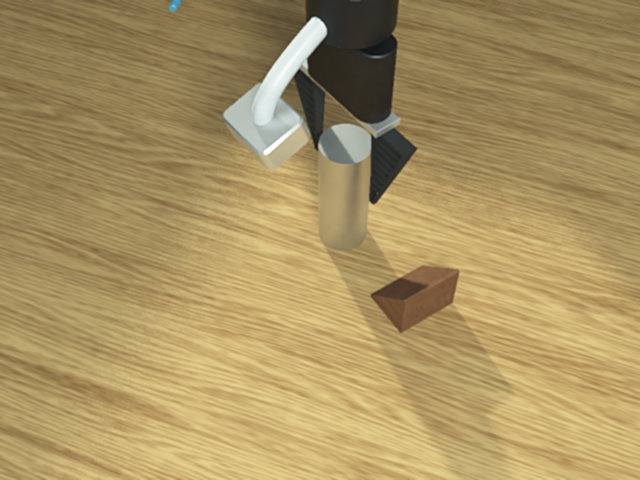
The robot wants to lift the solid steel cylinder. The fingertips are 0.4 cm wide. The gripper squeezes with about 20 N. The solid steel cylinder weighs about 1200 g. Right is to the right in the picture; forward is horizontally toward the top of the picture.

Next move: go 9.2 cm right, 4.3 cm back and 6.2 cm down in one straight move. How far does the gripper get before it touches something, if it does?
About 1.5 cm
